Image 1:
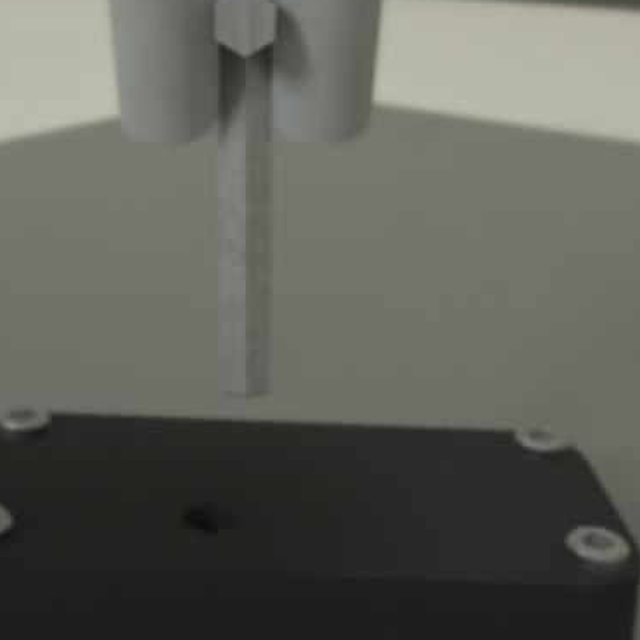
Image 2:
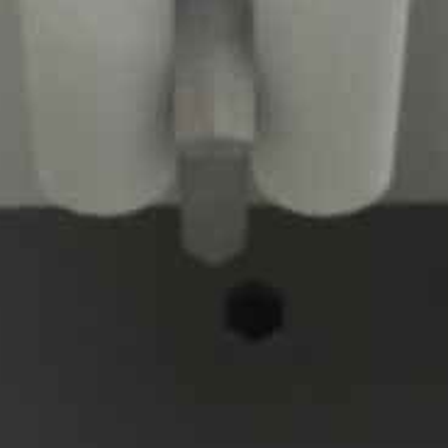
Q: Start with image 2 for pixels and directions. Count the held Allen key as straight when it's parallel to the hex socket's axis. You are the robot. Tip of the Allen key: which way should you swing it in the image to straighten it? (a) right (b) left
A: a
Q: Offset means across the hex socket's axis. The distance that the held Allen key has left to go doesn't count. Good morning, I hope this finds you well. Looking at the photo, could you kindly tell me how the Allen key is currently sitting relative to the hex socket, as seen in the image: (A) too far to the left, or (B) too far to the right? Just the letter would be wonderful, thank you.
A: A
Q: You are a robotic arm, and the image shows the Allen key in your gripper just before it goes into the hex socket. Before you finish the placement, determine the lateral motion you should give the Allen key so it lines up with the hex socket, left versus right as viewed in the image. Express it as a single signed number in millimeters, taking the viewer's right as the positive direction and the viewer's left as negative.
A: +3.3 mm
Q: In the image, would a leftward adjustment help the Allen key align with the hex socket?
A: No
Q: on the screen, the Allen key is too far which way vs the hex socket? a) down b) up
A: b
